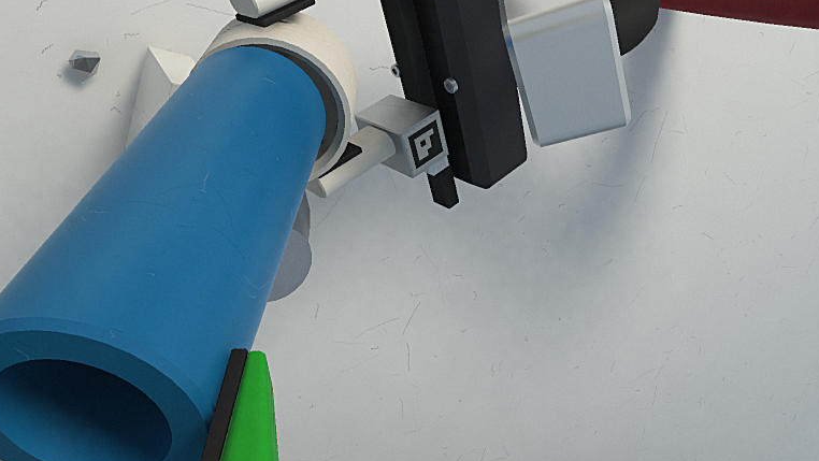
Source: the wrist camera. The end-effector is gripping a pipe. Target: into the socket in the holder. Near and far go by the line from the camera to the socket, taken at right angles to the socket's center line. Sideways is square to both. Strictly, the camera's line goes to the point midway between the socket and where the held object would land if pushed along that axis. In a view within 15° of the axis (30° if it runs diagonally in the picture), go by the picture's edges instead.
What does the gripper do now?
Swing the pipe's back end 2.6° to the right, pivoting on its tip. Shift the pipe 3.2 mm to the right and 0.5 mm further from the camera. Then guide it straight in.

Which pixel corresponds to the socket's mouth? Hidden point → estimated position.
(267, 117)

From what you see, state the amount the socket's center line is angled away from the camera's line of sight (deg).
30.6

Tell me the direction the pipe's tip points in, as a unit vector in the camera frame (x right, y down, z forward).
[0.06, -0.53, 0.84]

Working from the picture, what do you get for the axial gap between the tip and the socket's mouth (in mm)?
1.7

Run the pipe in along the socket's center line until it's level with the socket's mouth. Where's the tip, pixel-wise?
(256, 111)
